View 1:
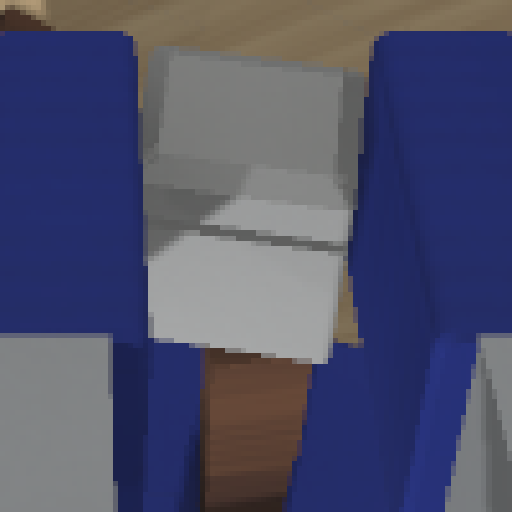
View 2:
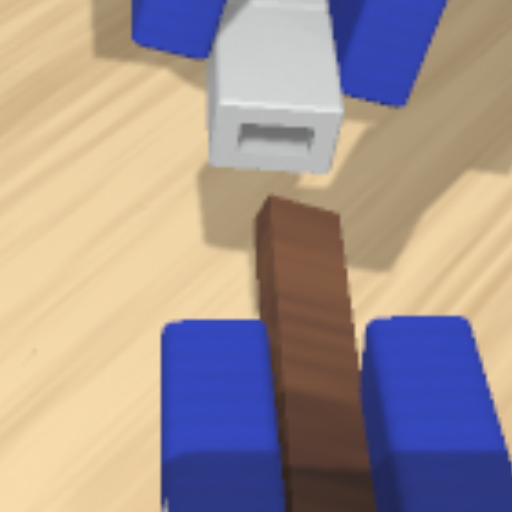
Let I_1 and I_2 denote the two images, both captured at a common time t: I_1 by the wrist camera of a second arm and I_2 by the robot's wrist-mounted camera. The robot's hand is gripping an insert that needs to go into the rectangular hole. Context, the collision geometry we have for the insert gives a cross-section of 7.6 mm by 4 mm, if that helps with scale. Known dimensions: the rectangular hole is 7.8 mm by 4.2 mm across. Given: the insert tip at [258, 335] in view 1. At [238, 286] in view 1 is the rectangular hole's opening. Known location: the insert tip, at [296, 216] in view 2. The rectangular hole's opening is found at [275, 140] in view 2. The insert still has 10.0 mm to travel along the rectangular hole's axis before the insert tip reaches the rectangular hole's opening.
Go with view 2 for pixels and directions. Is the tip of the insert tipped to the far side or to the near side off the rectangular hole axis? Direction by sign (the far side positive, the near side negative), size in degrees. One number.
0
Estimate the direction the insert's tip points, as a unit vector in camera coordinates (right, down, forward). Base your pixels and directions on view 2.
[0.00, -0.66, 0.75]
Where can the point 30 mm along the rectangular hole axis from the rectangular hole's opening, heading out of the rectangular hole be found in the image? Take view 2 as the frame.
[294, 371]
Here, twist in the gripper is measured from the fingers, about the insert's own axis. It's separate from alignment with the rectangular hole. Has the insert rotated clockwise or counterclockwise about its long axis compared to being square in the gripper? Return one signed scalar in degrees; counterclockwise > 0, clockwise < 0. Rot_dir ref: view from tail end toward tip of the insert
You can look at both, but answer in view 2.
-22
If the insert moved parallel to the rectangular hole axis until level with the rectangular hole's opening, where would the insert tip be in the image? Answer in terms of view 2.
[289, 148]
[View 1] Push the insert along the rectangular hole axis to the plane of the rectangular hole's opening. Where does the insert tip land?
[263, 276]
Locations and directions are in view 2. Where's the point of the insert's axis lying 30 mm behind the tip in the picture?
[321, 479]
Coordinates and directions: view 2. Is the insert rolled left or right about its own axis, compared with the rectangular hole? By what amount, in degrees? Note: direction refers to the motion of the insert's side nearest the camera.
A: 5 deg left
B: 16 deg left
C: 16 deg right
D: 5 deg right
C
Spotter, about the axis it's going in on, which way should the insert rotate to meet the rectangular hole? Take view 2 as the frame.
Counterclockwise
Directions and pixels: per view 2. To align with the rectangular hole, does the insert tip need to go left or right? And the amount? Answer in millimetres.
Left, 1.4 mm
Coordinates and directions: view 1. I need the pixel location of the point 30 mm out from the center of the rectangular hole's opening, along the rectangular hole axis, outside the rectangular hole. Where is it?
[227, 443]
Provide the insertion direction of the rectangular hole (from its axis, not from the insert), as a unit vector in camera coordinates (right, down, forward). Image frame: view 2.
[0.00, -0.66, 0.75]
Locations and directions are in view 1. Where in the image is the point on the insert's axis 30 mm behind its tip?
[244, 476]
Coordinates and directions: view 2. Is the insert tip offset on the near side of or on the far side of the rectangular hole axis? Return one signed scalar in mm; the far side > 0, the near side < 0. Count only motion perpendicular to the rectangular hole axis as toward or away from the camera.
+1.4
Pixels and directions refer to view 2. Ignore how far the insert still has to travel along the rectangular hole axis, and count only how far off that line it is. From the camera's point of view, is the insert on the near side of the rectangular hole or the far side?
The far side.
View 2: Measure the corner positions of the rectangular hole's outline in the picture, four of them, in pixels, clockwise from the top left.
[240, 123], [315, 128], [309, 157], [235, 152]
